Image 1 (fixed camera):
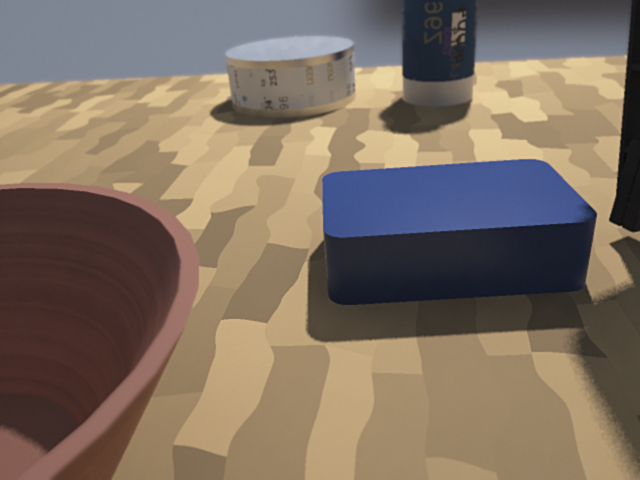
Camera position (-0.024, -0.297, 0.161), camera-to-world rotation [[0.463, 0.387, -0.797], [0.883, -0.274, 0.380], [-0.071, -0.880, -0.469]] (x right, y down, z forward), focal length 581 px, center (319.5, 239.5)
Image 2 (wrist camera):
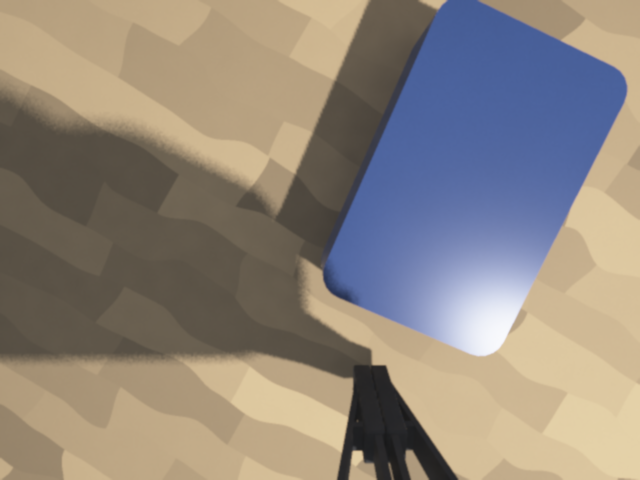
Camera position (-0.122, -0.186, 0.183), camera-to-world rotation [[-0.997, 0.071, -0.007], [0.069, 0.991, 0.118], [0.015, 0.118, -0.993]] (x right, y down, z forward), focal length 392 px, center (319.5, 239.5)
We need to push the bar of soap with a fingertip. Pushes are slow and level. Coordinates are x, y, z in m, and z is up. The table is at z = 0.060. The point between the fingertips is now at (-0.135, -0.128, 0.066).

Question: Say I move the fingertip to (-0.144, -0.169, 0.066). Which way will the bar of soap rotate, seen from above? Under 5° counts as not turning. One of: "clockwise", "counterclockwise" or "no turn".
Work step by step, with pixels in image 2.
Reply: The push goes from (369, 377) to (391, 245).
In image 2, it goes mostly up.
The center of mass is at (455, 186). Projected to the push's height, it's at (447, 186).
The push's line passes left of the center of mass.
Pushing up, left of the center of mass, turns it clockwise.
Answer: clockwise

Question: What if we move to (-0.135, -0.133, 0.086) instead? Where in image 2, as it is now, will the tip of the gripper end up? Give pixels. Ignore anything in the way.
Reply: (379, 396)

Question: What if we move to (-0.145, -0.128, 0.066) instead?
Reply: (402, 375)

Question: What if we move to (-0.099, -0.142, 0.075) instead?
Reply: (247, 355)
